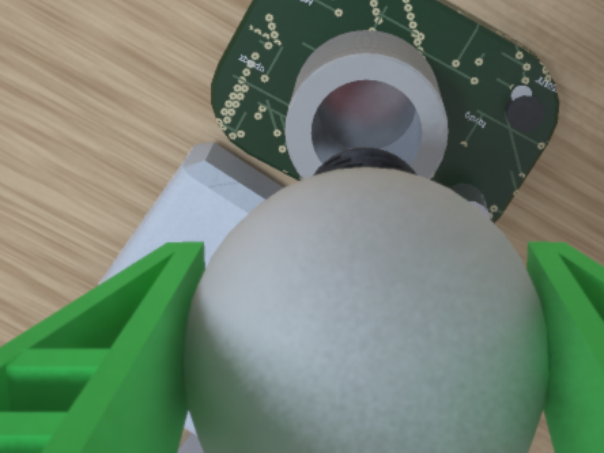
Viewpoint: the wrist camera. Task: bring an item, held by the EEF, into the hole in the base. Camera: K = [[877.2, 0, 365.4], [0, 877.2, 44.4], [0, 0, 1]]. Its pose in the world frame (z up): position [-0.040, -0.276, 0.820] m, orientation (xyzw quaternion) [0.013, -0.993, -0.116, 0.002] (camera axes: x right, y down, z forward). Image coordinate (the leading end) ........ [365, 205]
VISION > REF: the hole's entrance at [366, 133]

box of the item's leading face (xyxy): [304, 146, 425, 261]
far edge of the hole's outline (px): [366, 185]
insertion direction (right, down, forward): [0.00, -0.23, 0.97]
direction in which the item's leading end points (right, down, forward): [0.00, -0.18, 0.98]
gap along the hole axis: 25 mm
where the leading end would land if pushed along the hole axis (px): [365, 131]

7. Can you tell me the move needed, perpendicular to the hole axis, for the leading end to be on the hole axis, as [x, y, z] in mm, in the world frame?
[-0.2, 0.3, 0.0]

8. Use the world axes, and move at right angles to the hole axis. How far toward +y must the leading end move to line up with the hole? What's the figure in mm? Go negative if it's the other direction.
0

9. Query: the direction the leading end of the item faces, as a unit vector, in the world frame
[0.00, 0.05, -1.00]

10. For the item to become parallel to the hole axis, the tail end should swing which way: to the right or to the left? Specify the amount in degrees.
0 degrees

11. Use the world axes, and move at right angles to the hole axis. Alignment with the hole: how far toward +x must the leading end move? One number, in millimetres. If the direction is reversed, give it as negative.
0

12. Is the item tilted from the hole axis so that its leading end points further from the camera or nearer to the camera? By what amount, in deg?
further, 3 degrees

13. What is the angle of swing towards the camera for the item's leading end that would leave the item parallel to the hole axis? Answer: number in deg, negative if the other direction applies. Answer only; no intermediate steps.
3

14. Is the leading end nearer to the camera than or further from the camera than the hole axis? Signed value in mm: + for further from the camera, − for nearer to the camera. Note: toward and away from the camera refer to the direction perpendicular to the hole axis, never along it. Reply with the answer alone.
0

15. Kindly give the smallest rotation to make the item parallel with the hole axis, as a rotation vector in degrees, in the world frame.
[-3, 0, 0]
